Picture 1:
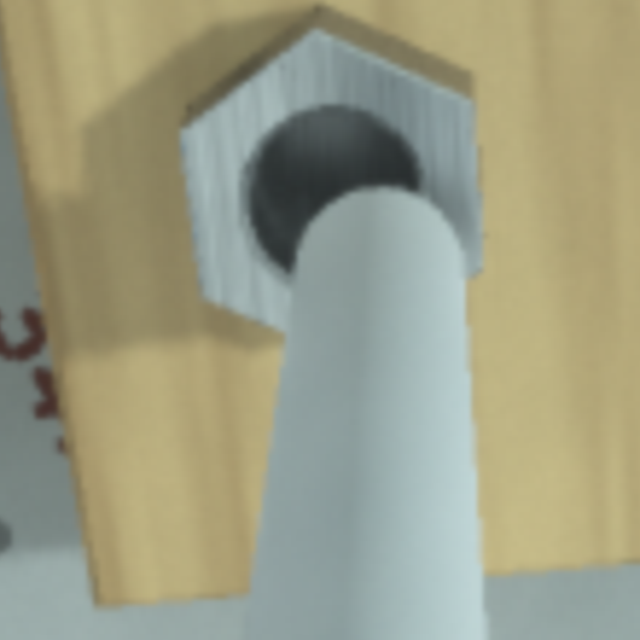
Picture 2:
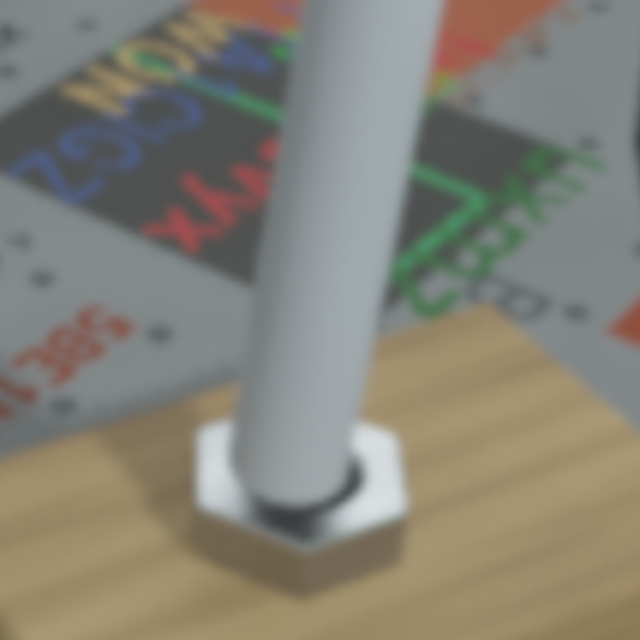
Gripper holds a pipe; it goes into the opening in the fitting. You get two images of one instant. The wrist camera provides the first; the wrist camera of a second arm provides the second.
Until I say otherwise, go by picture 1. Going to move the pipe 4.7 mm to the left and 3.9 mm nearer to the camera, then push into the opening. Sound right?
No. Tilt the pipe's back end 4.6 degrees further from the camera, pivoting on its tip. Then make that move, and slide it straight in.
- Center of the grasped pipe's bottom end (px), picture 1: (378, 274)
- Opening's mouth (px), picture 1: (332, 204)
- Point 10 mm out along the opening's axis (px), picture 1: (327, 243)
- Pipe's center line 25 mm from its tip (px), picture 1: (375, 362)
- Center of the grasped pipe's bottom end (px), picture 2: (286, 465)
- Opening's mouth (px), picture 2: (300, 469)
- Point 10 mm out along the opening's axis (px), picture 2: (305, 404)
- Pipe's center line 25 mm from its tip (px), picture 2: (318, 293)
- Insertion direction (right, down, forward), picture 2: [-0.02, 0.84, 0.55]
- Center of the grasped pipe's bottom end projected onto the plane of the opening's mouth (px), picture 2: (283, 498)
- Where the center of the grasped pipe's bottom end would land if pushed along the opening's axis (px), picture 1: (380, 254)
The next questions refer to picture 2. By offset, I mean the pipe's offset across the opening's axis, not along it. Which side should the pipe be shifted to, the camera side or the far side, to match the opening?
The far side, 5.8 mm.
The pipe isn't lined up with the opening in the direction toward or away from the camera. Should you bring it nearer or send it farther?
Farther
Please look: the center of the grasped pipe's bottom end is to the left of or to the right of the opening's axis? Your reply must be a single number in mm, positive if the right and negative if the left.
-1.7
